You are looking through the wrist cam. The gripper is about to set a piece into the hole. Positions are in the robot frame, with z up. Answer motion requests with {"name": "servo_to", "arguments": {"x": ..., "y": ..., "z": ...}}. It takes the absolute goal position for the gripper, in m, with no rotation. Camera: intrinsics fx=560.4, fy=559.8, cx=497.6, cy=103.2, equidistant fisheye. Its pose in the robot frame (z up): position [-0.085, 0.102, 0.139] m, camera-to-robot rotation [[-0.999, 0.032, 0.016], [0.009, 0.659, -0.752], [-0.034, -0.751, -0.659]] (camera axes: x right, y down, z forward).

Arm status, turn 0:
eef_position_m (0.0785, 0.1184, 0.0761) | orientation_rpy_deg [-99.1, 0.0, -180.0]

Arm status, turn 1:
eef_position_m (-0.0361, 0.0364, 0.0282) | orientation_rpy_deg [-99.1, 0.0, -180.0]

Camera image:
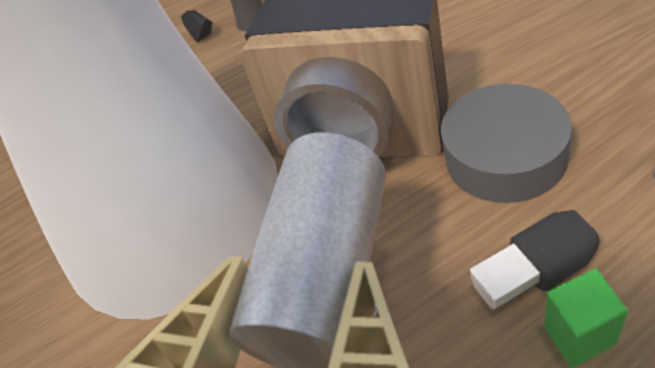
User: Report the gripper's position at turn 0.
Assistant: (0.0785, 0.1184, 0.0761)
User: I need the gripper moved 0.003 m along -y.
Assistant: {"name": "servo_to", "arguments": {"x": -0.0361, "y": 0.0334, "z": 0.0282}}
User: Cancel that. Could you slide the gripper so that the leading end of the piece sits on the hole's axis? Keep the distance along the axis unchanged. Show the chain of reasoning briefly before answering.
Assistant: Now at (-0.0361, 0.0364, 0.0282)
Move by (0.0108, 0.0000, -0.0122)
x: -0.0361 + 0.0108 = -0.0253
y: 0.0364 + 0.0000 = 0.0364
z: 0.0282 - 0.0122 = 0.0160
=> {"name": "servo_to", "arguments": {"x": -0.0253, "y": 0.0364, "z": 0.0160}}
